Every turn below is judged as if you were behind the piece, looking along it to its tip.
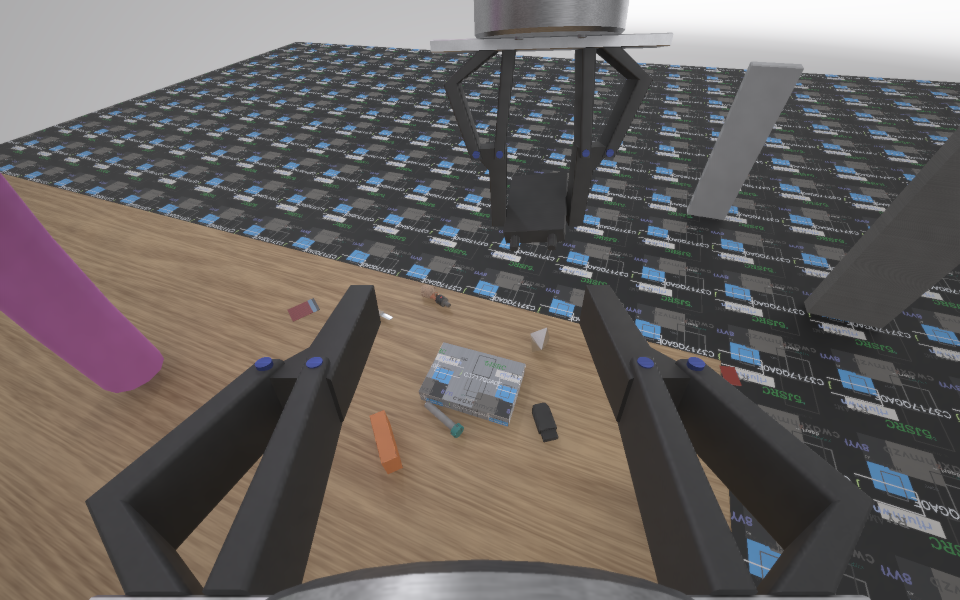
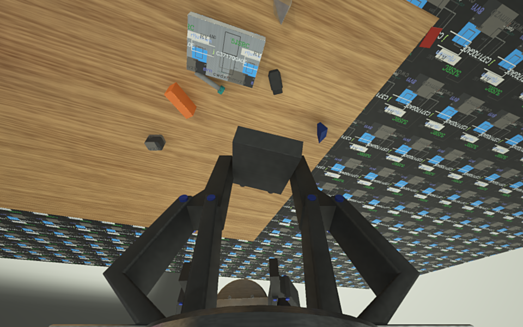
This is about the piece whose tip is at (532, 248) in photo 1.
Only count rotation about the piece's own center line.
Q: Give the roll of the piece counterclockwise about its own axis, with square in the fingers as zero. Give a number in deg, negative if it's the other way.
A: -11
